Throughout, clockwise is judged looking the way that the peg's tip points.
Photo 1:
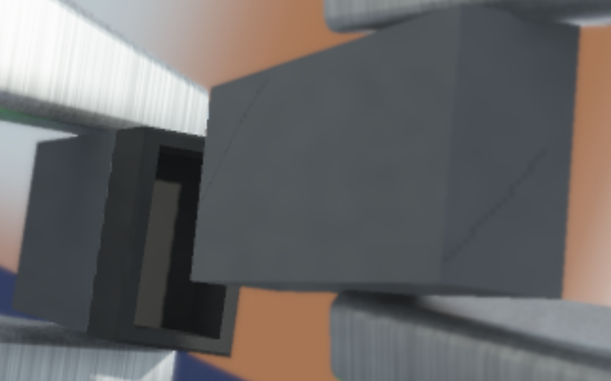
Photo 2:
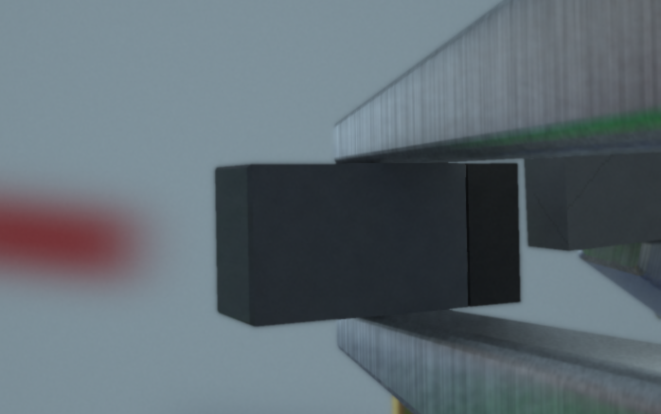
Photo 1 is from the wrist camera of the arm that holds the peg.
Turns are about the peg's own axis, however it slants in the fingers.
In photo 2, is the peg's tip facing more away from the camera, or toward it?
Toward
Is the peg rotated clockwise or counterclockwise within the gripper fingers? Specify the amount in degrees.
10 degrees clockwise
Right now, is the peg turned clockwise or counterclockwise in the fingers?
Clockwise
